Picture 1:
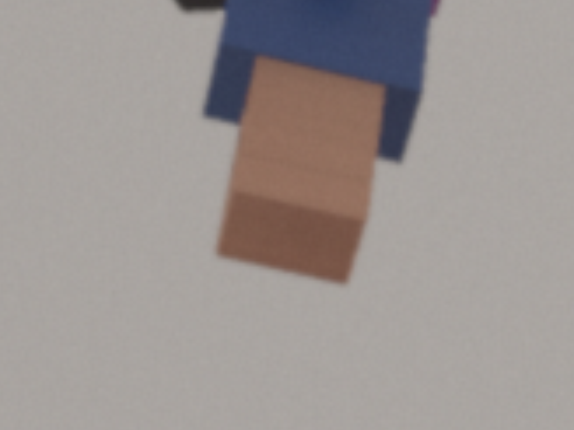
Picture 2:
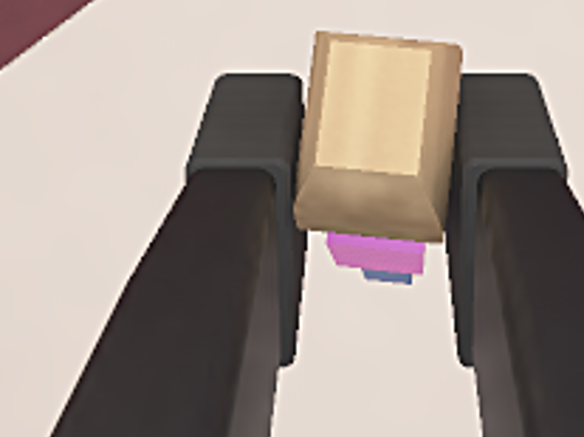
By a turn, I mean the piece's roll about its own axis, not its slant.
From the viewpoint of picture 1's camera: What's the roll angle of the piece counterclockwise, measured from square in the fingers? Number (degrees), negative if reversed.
6
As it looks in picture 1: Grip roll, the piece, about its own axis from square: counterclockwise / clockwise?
counterclockwise
